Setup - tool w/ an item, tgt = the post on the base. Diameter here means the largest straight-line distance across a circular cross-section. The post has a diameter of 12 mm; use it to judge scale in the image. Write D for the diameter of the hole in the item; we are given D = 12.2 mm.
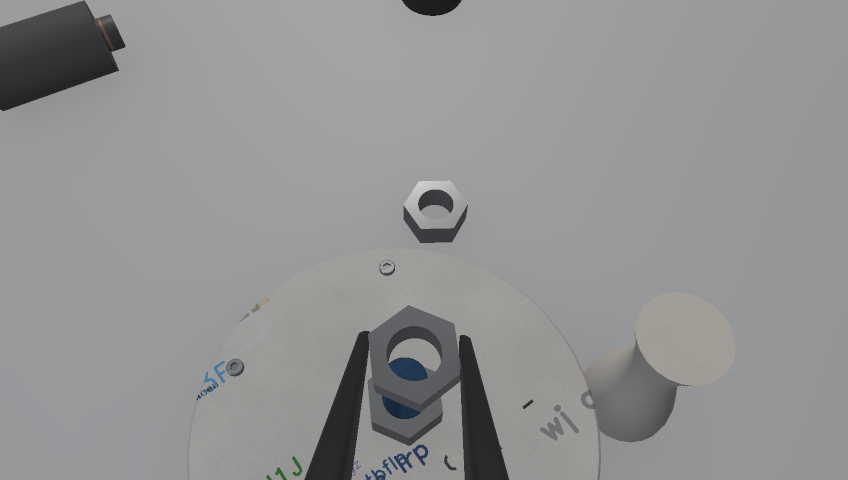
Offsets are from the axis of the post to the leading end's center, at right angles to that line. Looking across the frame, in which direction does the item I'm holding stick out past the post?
To the right.

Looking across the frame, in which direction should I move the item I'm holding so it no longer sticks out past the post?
To the left.

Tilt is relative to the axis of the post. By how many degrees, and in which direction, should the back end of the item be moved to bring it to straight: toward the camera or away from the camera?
5.2°, away from the camera

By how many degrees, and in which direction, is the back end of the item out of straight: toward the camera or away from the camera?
5.2°, toward the camera

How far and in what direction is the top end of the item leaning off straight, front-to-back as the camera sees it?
5.2° toward the camera
